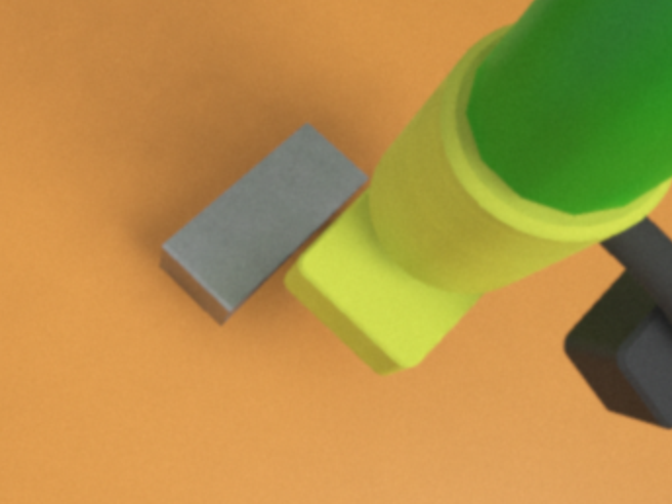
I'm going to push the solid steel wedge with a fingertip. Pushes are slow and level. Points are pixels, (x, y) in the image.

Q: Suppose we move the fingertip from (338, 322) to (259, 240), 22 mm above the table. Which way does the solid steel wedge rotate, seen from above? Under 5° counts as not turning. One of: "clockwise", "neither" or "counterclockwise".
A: neither
